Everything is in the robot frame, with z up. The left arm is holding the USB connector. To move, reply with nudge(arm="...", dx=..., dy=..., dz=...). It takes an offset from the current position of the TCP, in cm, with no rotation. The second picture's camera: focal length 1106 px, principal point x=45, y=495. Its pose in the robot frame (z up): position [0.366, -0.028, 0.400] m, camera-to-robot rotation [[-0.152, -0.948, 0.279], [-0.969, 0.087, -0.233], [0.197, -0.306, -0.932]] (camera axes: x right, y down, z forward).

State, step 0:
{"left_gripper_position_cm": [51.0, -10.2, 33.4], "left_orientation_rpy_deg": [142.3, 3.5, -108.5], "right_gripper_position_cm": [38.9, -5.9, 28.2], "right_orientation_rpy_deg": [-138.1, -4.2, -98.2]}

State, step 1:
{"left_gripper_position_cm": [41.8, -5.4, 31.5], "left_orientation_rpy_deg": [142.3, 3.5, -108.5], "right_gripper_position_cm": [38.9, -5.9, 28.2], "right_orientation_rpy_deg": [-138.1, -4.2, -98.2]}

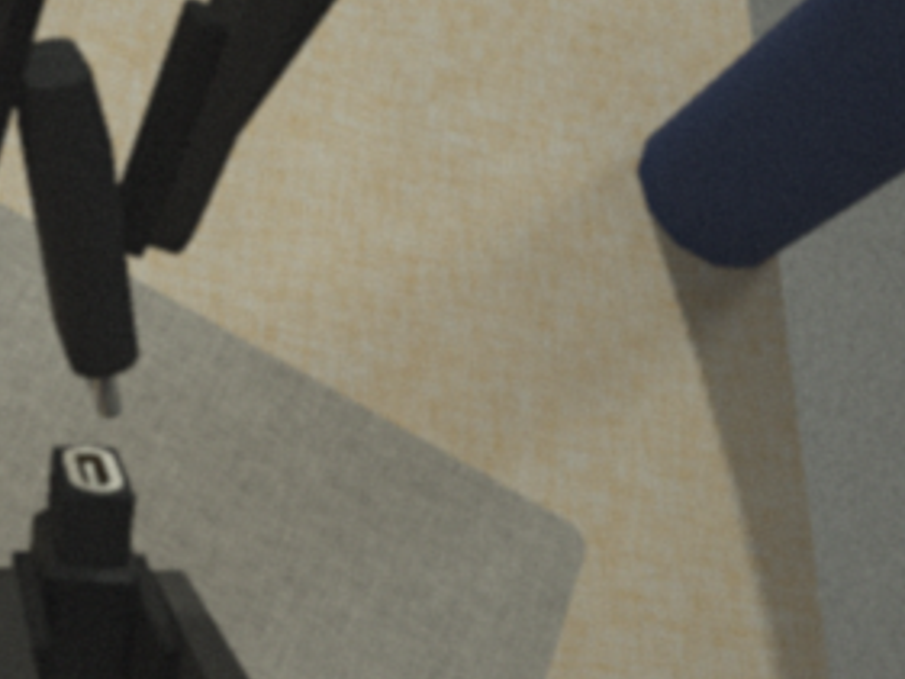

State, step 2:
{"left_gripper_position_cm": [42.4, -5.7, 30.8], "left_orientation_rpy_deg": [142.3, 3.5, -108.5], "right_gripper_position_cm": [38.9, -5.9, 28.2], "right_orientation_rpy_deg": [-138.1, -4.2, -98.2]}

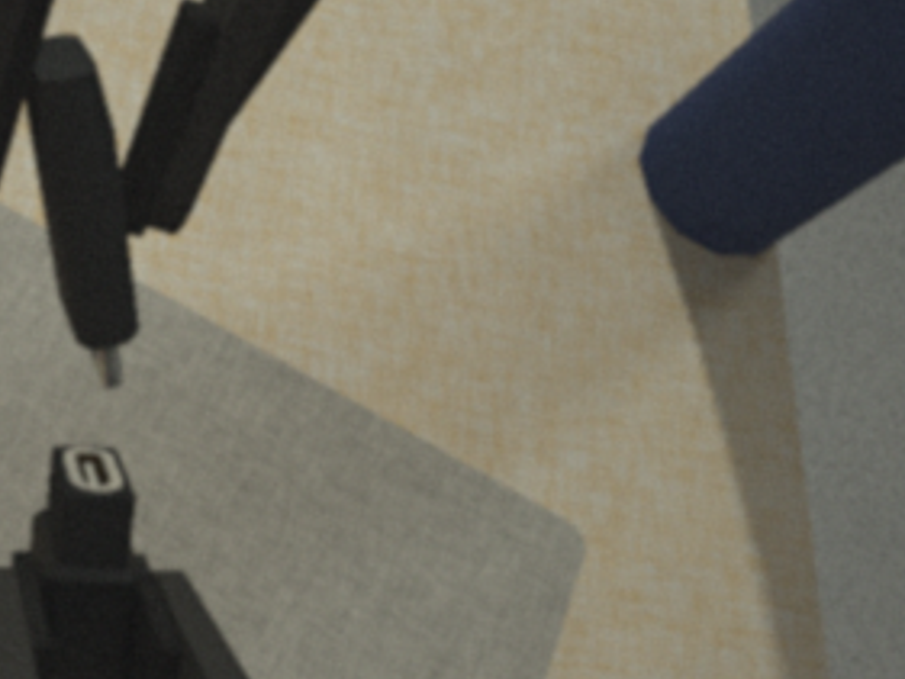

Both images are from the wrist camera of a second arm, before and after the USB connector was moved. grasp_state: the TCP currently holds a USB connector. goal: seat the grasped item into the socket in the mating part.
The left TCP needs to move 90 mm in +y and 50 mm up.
nudge(arm="left", dx=0.0, dy=9.0, dz=5.0)

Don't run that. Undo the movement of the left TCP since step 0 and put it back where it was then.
nudge(arm="left", dx=8.6, dy=-4.5, dz=2.6)
